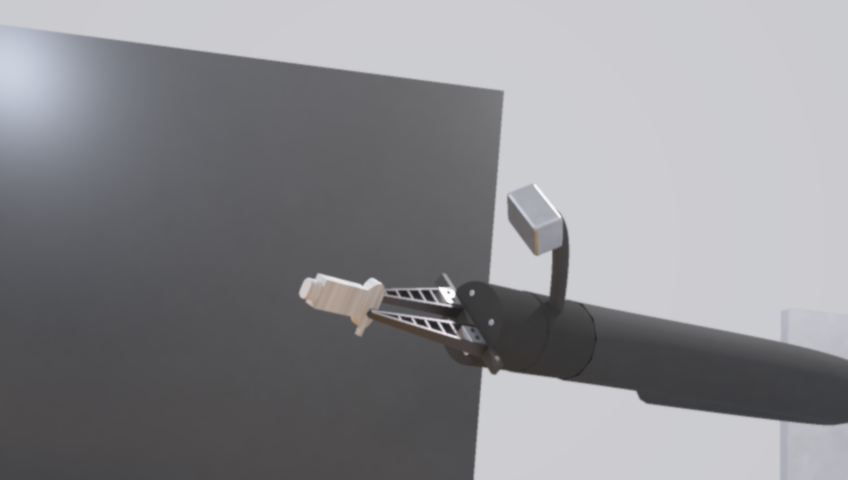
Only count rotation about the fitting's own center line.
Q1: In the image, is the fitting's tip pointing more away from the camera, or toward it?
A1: toward

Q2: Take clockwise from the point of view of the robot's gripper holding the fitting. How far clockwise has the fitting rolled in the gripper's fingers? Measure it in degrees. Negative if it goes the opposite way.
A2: 22

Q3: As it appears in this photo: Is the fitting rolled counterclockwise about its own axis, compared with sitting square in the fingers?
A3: yes

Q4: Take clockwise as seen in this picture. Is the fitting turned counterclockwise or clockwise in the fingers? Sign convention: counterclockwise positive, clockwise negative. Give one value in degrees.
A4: 22

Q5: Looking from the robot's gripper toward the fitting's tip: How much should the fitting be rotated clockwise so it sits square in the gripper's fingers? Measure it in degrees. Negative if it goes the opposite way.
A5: -22
